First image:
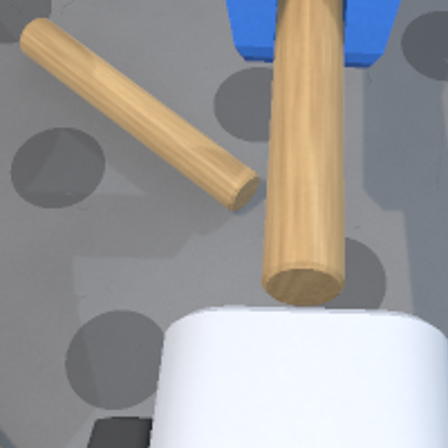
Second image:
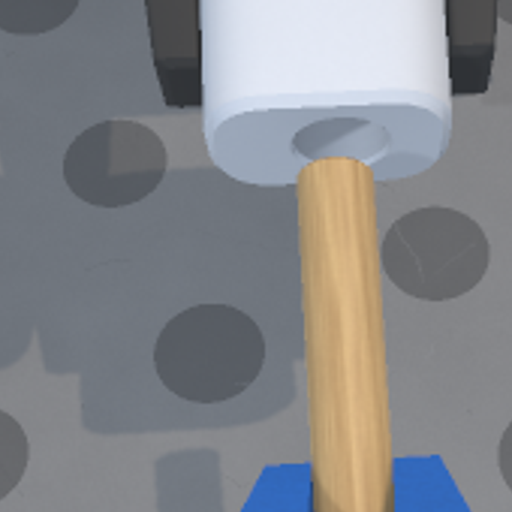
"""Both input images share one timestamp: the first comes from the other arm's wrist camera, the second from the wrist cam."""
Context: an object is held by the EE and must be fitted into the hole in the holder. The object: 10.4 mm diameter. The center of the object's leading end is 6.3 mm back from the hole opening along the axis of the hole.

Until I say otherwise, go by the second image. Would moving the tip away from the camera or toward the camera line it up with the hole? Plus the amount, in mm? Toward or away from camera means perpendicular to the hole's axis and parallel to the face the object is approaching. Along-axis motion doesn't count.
Away, 3.9 mm
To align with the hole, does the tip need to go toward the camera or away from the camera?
Away
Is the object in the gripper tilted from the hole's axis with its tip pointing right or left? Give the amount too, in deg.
Left, 1°
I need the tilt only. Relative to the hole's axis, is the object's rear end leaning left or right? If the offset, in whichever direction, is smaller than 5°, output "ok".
ok
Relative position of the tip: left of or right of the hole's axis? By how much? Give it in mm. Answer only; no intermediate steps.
Left, 1.1 mm
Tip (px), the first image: (303, 288)
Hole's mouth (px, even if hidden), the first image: (292, 347)
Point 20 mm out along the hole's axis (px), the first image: (297, 216)
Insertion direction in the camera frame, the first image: [-0.04, 0.84, -0.54]
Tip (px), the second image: (334, 173)
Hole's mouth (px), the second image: (341, 144)
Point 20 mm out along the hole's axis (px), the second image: (348, 280)
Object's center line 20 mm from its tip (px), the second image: (343, 314)
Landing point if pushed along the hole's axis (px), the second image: (332, 130)
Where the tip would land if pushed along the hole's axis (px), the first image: (301, 333)
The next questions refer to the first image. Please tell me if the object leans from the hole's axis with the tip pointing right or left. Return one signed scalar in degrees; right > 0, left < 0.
1
